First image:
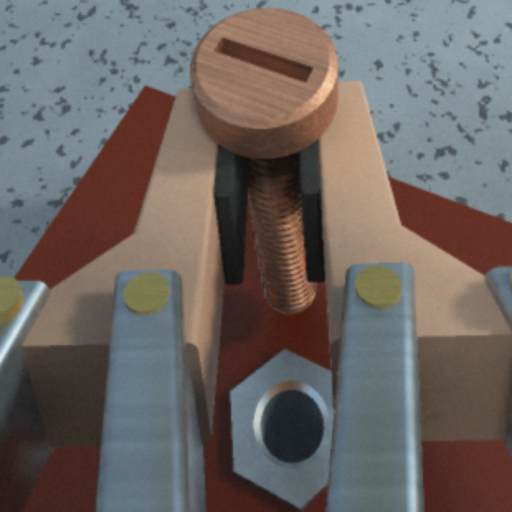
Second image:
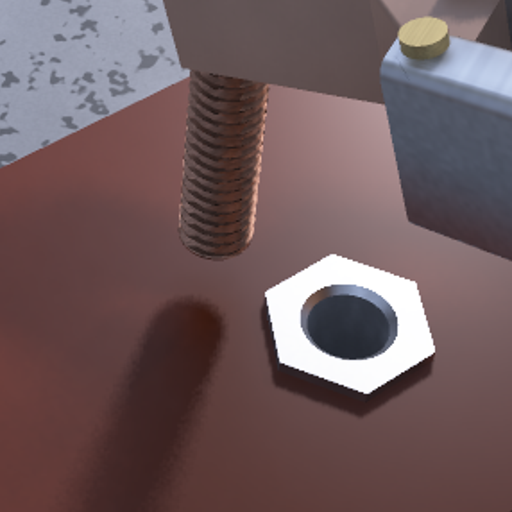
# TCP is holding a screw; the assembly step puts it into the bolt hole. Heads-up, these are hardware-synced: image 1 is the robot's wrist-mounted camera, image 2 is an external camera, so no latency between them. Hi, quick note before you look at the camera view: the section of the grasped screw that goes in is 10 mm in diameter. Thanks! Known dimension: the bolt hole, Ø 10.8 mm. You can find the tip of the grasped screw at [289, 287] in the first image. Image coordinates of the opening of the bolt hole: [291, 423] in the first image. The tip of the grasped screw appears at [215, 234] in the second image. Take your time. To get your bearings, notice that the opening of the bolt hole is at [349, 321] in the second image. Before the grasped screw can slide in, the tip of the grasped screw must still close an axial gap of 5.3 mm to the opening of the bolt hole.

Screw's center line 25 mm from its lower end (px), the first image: [281, 220]
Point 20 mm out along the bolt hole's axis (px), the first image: [285, 380]
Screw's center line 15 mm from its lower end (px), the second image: [222, 154]
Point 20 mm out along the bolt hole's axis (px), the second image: [367, 217]
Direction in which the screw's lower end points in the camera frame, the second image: [-0.02, 0.72, 0.70]
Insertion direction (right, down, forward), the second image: [-0.02, 0.72, 0.70]
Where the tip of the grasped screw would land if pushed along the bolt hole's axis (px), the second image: [212, 261]
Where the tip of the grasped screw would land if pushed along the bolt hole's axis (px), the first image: [291, 300]
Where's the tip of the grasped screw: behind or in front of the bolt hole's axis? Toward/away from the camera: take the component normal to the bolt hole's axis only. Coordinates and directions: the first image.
Behind
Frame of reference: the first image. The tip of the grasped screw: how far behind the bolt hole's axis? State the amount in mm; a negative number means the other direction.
19.8
